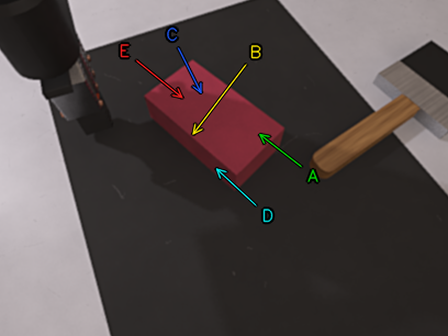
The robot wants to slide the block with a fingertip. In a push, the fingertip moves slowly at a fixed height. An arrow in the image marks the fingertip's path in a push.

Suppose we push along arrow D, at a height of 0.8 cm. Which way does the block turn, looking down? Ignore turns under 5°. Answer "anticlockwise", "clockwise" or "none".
clockwise
